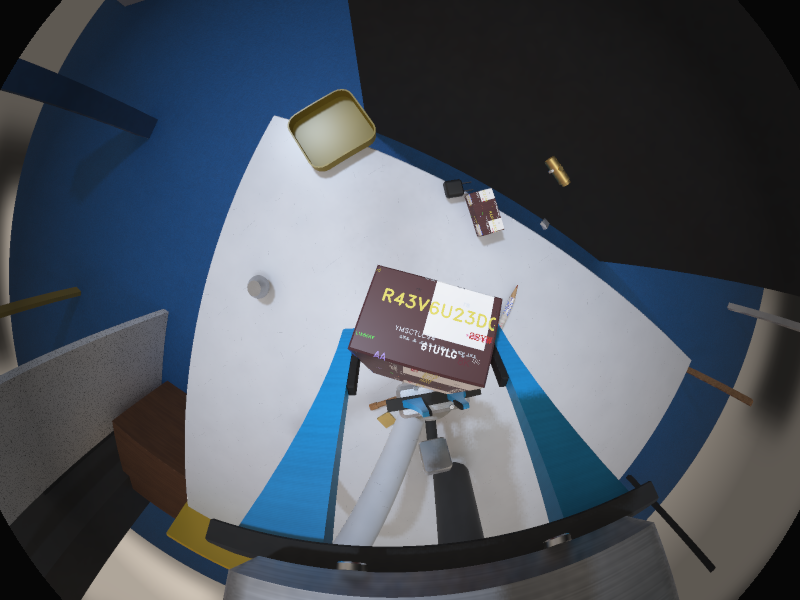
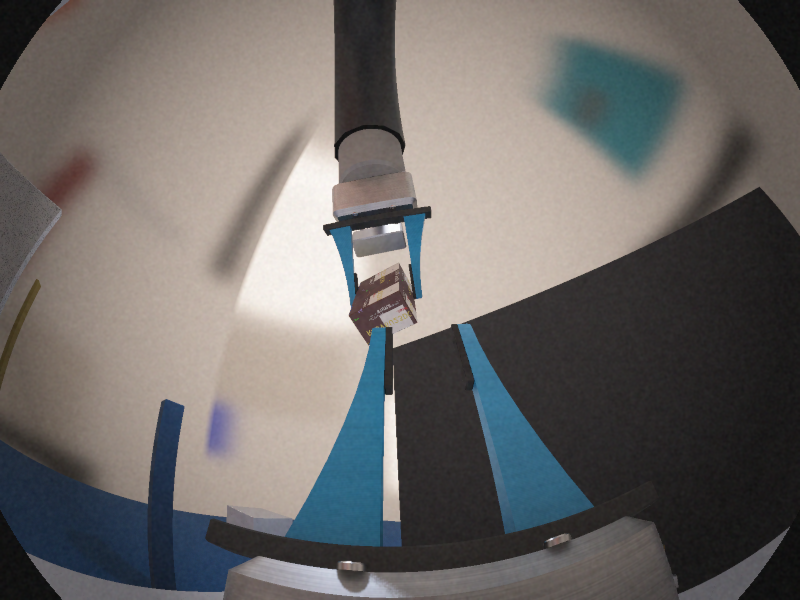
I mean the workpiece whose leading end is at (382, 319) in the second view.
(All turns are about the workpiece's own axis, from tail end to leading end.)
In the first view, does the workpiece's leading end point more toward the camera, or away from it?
Away

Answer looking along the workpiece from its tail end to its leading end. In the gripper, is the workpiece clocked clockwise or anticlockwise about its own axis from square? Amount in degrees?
19° clockwise

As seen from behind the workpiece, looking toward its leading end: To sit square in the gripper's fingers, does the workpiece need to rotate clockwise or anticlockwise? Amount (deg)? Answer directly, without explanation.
19° anticlockwise

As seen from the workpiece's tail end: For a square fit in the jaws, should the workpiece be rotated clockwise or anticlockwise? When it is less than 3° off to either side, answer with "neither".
Anticlockwise

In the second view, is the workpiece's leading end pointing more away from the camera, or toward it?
Toward
